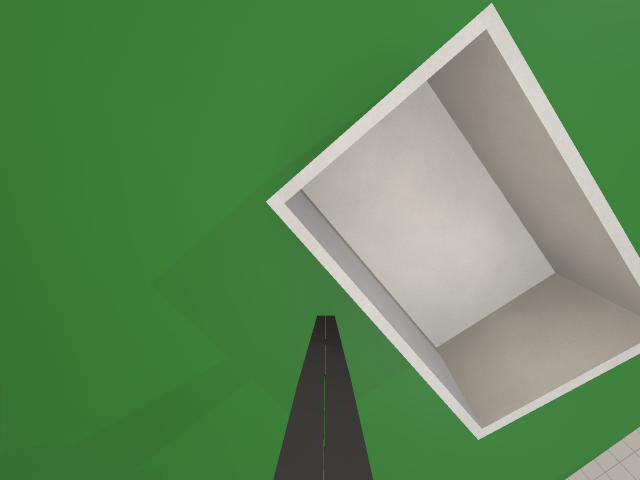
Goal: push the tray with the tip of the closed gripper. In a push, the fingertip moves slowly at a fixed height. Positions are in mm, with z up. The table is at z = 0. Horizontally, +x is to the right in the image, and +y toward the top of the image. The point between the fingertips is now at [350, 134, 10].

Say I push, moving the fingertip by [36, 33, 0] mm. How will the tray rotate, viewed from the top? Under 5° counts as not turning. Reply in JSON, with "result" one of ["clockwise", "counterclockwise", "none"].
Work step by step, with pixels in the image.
The push goes from [325, 320] to [402, 261].
In the image, it goes mostly right.
The center of mass is at [445, 241]. Projected to the push's height, it's at [436, 234].
The push's line passes through the center of mass.
Pushing right, through the center of mass, slides it with almost no turn.
Answer: {"result": "none"}
